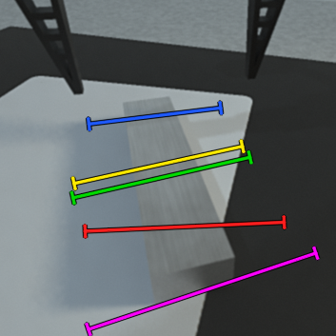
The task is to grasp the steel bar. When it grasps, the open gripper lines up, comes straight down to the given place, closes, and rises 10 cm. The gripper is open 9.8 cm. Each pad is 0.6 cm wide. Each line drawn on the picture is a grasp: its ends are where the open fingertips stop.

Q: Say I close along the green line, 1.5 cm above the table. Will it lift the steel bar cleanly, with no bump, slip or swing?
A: Yes
